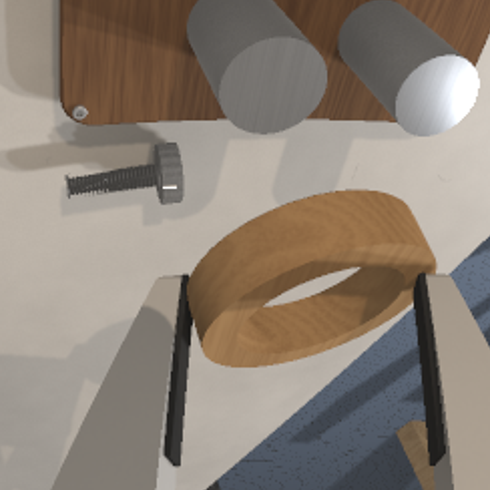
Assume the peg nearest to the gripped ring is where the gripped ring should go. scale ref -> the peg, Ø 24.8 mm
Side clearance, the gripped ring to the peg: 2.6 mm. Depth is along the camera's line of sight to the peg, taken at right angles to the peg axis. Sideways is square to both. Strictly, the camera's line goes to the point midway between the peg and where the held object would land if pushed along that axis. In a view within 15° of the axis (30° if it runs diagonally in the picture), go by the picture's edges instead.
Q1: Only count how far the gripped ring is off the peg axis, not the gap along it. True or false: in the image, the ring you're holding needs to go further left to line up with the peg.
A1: False
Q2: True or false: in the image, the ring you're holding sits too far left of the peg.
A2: True
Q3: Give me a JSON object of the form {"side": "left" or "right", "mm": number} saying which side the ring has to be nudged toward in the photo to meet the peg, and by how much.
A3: {"side": "right", "mm": 11.8}
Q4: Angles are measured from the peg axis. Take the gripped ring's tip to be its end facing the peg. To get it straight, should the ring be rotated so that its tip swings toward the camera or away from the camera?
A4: Away from the camera
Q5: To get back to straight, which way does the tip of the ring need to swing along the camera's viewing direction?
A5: Away from the camera
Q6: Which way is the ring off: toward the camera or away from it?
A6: Away from the camera, 5.6 mm.
